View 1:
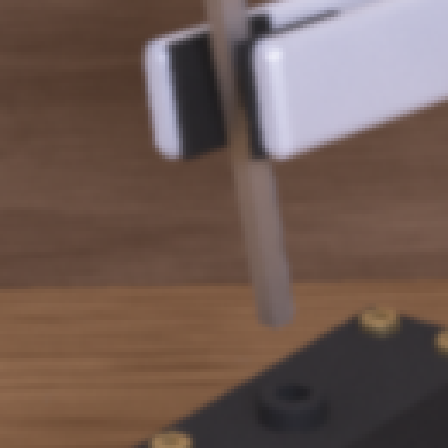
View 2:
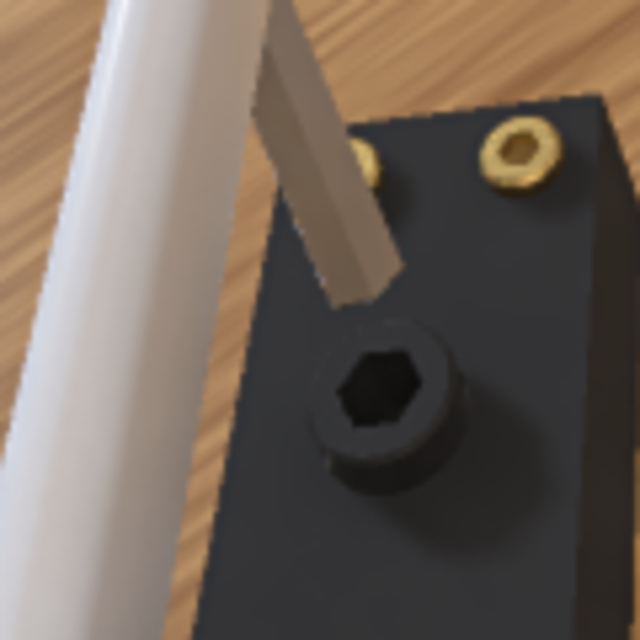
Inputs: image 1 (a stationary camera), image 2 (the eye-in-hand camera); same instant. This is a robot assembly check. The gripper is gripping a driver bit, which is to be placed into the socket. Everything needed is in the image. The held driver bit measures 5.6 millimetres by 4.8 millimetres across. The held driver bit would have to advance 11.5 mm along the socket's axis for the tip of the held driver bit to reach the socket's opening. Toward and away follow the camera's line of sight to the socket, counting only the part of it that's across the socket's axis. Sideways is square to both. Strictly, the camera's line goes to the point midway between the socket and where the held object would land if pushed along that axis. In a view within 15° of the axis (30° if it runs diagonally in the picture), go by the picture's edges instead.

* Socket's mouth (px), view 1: (292, 393)
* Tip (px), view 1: (276, 317)
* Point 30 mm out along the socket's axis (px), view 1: (288, 203)
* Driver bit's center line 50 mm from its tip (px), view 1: (234, 58)
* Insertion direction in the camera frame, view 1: [0.09, 0.90, 0.42]
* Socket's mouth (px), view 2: (379, 387)
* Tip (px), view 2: (364, 281)
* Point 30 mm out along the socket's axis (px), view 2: (233, 103)
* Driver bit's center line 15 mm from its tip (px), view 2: (279, 79)
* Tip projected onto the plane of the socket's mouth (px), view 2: (415, 382)
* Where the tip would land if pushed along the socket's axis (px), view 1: (278, 389)

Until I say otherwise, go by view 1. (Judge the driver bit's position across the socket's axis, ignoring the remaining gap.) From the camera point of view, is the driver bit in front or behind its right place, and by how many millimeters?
Behind, 1 mm

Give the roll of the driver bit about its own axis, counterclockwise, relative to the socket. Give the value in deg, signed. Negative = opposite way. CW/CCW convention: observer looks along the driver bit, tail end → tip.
0.0

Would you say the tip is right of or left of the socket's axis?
Left

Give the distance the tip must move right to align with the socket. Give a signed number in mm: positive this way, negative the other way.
2

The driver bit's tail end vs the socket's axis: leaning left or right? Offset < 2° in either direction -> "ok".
Left

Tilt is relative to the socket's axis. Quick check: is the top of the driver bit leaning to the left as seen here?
Yes.

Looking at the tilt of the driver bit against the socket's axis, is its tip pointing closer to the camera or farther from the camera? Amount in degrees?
Farther, 19.9°

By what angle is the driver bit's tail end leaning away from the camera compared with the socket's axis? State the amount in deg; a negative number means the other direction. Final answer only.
-19.9

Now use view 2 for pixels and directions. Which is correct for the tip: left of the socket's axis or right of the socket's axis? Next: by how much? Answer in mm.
Right, 2 mm
